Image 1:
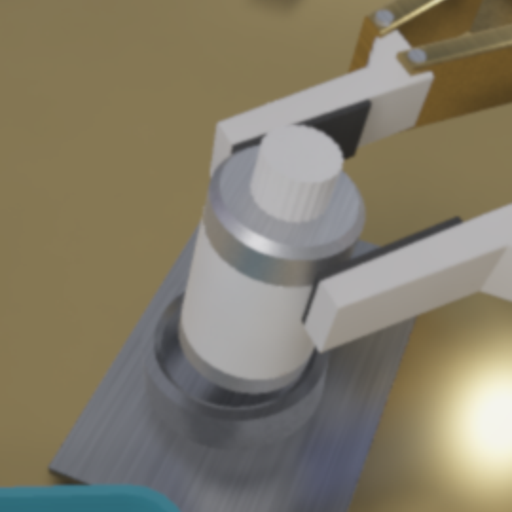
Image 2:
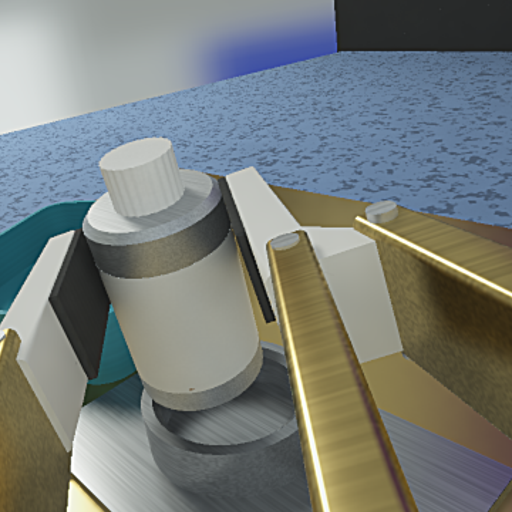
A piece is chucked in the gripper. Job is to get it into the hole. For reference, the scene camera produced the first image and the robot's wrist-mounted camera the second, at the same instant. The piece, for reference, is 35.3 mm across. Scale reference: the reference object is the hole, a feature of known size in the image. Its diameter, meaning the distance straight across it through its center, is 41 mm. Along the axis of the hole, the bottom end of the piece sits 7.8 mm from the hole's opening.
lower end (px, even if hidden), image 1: (244, 340)
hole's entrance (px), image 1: (235, 340)
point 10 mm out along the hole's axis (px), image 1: (236, 317)
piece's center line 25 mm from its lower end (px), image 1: (262, 280)
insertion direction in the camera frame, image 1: [-0.02, 0.68, 0.73]
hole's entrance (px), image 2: (228, 389)
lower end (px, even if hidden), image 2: (202, 368)
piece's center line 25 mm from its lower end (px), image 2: (181, 299)
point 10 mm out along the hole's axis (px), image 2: (223, 360)
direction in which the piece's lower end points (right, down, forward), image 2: [0.27, 0.84, 0.47]
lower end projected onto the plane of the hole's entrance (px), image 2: (207, 390)
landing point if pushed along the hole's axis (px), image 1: (243, 357)
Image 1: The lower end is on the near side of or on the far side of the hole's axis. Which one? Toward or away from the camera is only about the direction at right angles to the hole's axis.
near side
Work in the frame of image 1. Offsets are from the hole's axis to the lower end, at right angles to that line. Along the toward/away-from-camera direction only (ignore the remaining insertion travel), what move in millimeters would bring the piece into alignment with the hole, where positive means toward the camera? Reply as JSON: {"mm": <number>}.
{"mm": -6}
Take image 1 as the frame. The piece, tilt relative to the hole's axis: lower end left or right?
left
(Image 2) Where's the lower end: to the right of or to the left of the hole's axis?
left
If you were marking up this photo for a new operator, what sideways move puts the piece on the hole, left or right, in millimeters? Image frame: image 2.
Right, 6 mm
